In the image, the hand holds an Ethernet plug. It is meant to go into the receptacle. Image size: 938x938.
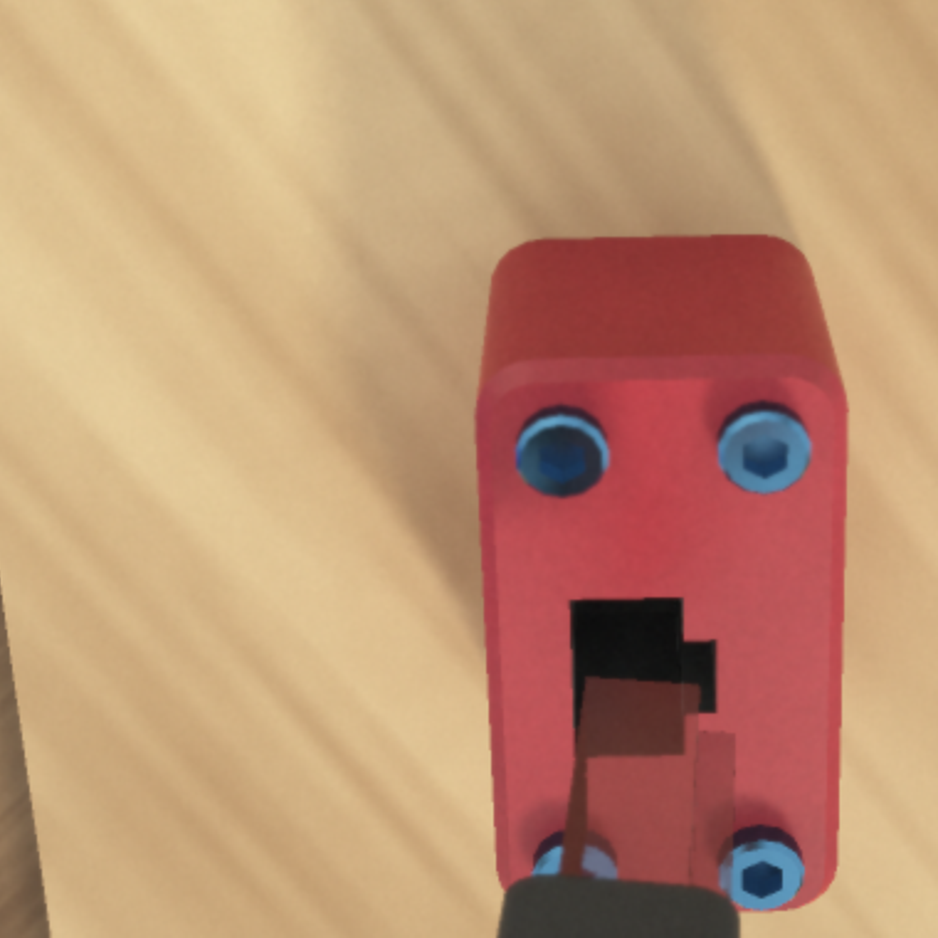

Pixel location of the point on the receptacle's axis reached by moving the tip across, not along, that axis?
(631, 793)
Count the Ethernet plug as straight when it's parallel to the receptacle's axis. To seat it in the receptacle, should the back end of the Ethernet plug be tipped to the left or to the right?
right
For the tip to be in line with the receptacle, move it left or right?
left
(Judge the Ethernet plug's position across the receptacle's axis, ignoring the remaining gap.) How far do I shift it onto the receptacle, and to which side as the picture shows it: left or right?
1 mm to the left
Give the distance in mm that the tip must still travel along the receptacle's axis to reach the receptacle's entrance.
10 mm
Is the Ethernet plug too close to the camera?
Yes.
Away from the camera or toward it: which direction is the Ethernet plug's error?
Toward the camera.
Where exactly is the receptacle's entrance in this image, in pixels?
(627, 678)
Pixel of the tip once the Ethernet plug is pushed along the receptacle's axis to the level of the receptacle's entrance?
(637, 645)
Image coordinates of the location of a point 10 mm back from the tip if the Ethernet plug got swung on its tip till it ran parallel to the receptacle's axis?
(647, 890)
